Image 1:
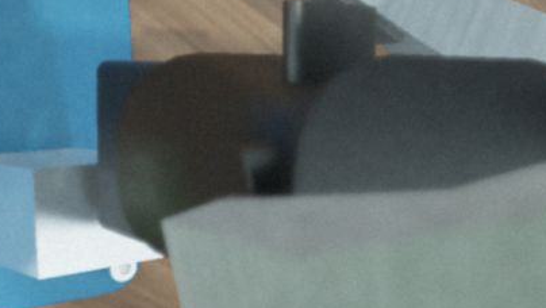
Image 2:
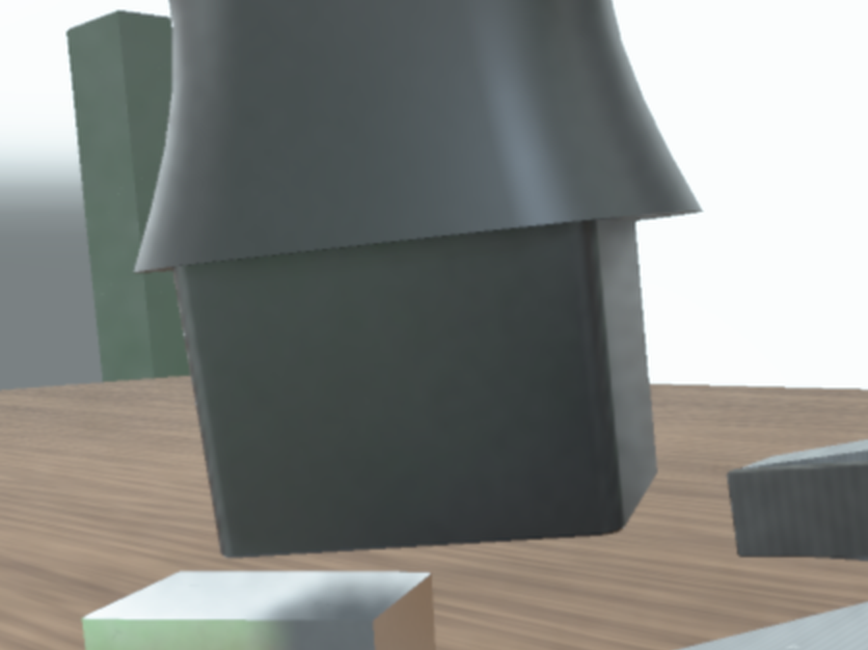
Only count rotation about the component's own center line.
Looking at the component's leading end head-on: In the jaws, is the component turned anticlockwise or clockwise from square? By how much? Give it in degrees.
Anticlockwise, 11°
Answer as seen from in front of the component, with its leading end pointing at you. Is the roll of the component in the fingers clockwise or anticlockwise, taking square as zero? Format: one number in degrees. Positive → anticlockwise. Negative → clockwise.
11
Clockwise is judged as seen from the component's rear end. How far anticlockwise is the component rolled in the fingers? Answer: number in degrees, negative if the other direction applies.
-11
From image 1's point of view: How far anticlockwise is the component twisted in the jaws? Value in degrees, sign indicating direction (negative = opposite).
-11
